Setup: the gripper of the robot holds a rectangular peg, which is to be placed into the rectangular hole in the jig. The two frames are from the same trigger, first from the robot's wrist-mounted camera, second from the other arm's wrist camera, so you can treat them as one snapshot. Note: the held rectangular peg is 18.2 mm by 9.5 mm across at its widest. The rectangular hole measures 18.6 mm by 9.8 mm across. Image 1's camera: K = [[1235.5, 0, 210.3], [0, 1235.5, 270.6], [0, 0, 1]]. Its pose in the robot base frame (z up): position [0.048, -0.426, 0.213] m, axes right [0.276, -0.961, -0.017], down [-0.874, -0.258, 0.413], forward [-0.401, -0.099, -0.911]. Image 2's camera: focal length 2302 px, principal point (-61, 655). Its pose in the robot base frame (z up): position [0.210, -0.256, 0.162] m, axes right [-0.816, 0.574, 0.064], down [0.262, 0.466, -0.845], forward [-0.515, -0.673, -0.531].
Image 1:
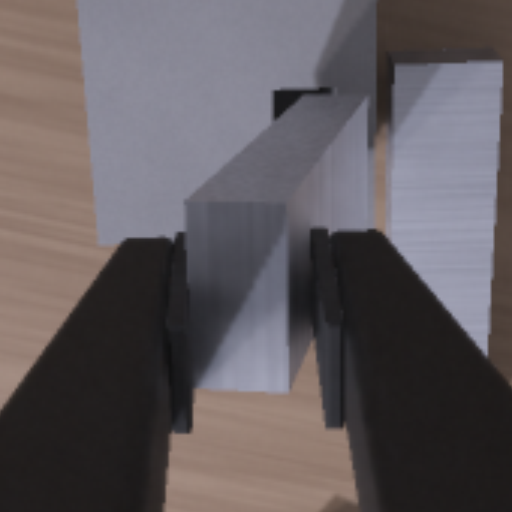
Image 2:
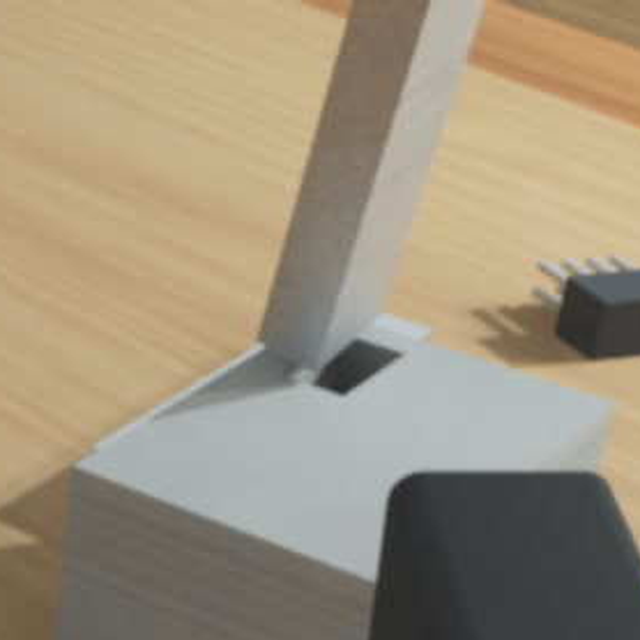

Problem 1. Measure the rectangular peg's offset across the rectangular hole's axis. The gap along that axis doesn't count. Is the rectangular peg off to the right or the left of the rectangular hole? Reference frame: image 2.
It's off to the left.
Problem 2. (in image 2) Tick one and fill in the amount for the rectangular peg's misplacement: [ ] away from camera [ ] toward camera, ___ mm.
Away from camera, 1.9 mm
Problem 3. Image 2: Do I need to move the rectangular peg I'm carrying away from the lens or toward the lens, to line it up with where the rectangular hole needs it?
I need to move it toward the lens.
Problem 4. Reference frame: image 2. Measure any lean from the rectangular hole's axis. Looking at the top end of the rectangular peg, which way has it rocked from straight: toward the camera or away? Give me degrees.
Toward the camera, 13°
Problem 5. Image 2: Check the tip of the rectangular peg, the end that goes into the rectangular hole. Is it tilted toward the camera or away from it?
Away from it
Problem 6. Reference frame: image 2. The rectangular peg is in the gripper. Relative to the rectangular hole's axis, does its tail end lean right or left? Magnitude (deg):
right, 6°
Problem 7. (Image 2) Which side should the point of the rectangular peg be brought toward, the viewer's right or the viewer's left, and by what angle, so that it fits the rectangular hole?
The viewer's right, 6°
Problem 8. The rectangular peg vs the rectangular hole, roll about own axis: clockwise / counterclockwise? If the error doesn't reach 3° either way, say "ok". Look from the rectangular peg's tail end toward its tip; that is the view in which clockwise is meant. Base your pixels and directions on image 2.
ok
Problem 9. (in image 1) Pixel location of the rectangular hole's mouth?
(305, 147)
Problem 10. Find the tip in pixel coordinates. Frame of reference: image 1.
(336, 155)
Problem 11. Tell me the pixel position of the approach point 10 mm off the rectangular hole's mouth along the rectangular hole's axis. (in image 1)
(309, 169)
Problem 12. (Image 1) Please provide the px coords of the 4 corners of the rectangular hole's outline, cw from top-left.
(271, 89), (337, 87), (337, 202), (274, 204)
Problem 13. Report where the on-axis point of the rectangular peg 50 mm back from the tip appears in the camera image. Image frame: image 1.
(282, 232)
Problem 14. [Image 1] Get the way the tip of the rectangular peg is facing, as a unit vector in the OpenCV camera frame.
[0.22, -0.26, 0.94]
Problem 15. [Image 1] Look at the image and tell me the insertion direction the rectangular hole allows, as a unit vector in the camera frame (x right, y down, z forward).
[0.02, -0.41, 0.91]
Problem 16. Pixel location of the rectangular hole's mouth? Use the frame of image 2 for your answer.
(343, 364)
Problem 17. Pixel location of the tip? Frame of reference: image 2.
(319, 327)
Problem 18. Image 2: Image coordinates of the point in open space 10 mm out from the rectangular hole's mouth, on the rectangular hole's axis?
(355, 296)
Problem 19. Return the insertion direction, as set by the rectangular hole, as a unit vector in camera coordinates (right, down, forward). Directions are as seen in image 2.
[-0.06, 0.84, 0.53]
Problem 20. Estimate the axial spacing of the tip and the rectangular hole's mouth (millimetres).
4.0 mm
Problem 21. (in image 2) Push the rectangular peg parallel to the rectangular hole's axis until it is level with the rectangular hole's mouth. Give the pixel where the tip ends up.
(315, 354)
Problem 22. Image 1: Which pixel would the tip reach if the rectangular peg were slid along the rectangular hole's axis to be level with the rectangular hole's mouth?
(334, 146)
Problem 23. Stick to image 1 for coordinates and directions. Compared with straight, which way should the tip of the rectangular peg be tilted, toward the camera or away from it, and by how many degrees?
Toward the camera, 11°
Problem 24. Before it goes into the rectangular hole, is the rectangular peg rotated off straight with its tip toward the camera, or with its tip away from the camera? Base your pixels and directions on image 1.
It's rotated with its tip away from the camera.
